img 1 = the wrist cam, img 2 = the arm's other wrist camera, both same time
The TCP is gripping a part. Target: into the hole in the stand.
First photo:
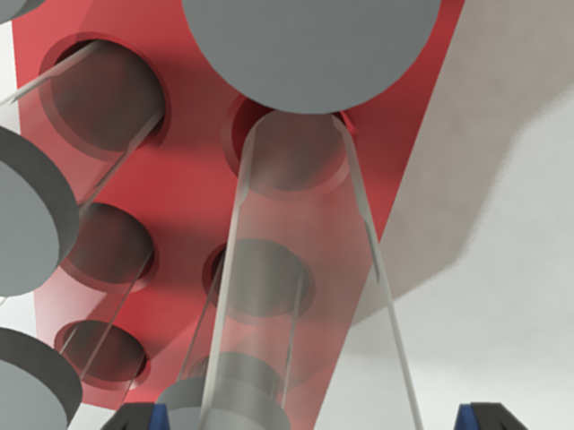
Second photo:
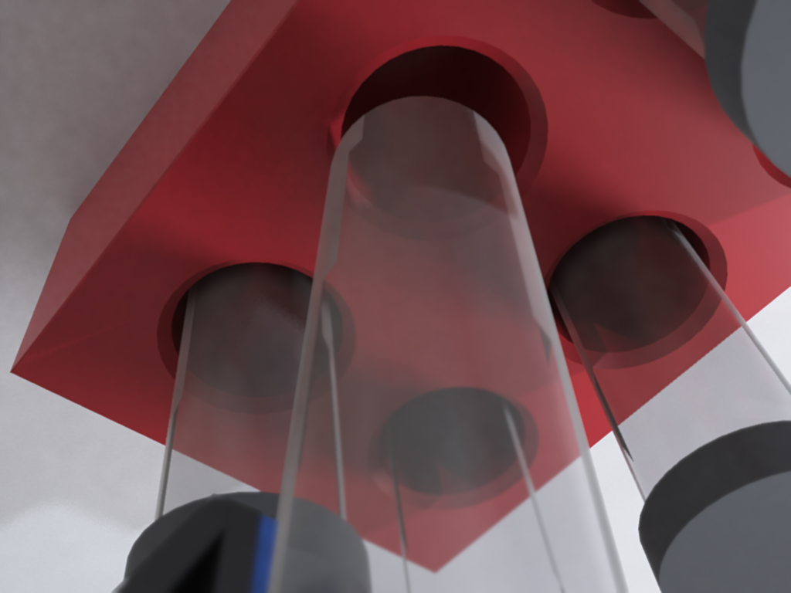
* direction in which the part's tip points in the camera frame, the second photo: [0.00, -0.53, 0.85]
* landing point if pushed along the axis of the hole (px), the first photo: (303, 136)
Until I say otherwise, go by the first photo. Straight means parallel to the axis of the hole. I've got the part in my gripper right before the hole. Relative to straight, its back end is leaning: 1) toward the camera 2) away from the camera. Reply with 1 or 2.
1
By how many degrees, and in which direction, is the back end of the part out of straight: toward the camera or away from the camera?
2°, toward the camera
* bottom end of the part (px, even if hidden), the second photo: (420, 180)
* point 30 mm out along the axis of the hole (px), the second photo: (477, 261)
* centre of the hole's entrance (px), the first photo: (288, 143)
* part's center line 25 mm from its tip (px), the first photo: (301, 220)
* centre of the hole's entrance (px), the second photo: (438, 145)
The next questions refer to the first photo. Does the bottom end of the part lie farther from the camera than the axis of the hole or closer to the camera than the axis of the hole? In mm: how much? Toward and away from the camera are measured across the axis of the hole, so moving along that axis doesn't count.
2.6 mm closer
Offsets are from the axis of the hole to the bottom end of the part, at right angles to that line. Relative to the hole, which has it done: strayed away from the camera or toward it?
toward
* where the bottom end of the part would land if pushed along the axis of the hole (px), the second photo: (410, 146)
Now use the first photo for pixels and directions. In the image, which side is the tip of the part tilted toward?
Left
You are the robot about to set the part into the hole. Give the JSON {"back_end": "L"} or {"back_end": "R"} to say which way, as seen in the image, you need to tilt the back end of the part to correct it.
{"back_end": "L"}
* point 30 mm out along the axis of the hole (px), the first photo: (268, 212)
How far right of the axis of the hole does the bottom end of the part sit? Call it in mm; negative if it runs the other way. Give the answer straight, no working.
2.9
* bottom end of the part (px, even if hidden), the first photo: (298, 156)
